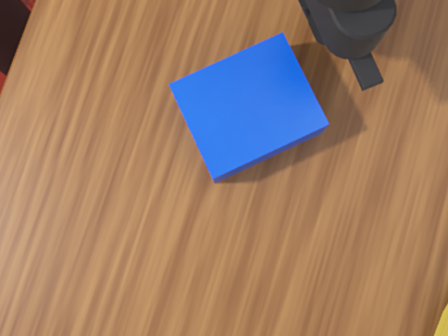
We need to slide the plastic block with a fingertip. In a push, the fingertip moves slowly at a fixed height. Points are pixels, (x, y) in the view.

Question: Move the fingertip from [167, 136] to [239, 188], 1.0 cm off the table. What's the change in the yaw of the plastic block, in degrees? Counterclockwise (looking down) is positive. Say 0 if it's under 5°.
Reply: 23
